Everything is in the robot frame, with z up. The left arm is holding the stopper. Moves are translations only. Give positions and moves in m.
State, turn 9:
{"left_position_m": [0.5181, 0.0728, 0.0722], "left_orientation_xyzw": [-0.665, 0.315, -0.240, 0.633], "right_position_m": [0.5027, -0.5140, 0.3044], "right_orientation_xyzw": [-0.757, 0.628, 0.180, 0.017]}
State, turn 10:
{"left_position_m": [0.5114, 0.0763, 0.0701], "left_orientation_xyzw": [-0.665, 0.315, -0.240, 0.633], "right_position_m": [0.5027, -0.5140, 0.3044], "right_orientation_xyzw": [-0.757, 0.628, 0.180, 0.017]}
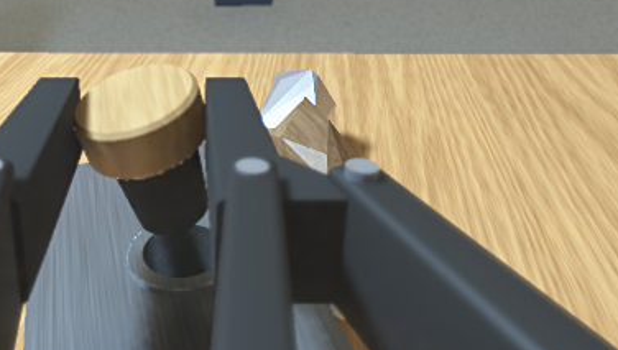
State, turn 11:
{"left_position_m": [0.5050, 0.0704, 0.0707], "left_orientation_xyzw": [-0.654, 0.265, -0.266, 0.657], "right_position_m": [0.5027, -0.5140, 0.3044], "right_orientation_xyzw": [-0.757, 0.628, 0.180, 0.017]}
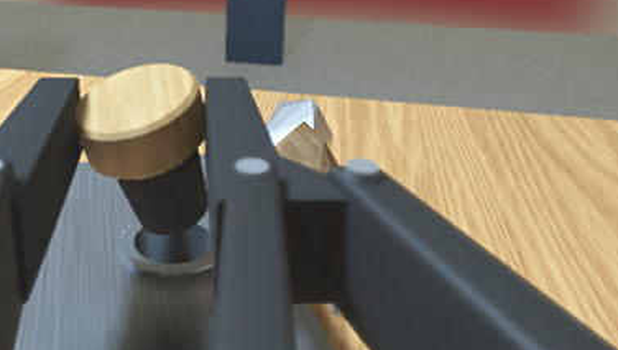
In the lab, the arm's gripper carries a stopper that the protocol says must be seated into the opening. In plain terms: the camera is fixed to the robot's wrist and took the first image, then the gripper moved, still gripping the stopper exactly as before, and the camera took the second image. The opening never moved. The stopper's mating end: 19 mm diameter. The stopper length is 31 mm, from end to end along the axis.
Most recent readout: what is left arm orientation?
[-0.654, 0.265, -0.266, 0.657]
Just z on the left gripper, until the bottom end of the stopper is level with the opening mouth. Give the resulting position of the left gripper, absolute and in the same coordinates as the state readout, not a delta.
[0.5050, 0.0704, 0.0577]
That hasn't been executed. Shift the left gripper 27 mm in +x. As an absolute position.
[0.5320, 0.0704, 0.0707]
